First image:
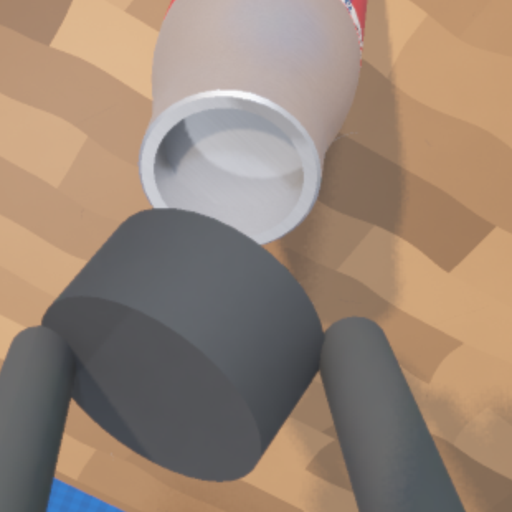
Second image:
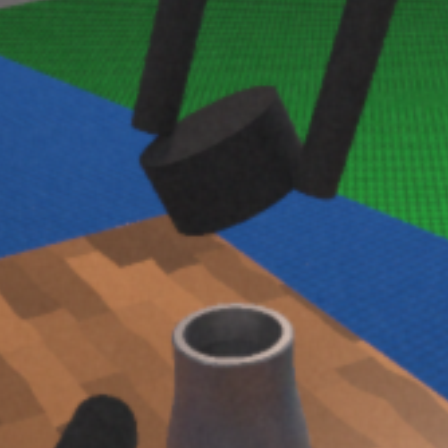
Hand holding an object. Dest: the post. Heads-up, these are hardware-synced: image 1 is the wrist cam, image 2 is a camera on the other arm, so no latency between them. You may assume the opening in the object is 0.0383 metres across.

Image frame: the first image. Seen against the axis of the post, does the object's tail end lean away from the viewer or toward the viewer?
Away
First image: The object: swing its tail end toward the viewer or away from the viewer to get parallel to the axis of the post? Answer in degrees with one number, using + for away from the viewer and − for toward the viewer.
-14.6
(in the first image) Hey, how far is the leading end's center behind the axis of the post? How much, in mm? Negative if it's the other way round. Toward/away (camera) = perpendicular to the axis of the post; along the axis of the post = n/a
-3.1
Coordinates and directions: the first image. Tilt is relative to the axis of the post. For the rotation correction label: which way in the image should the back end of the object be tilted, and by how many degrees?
Right, 19.6°
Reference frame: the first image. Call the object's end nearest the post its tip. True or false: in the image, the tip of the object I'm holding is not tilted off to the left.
True
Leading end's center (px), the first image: (214, 303)
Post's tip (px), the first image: (227, 175)
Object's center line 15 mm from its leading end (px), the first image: (167, 365)
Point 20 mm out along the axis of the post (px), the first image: (213, 233)
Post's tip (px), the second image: (232, 332)
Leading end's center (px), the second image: (242, 194)
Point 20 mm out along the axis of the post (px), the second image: (230, 272)
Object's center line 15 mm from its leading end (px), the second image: (218, 146)
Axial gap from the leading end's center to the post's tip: 43.7 mm
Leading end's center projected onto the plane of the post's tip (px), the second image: (247, 331)
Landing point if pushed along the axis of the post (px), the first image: (246, 166)
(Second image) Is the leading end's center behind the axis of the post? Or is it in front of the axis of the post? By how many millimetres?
0.0 mm
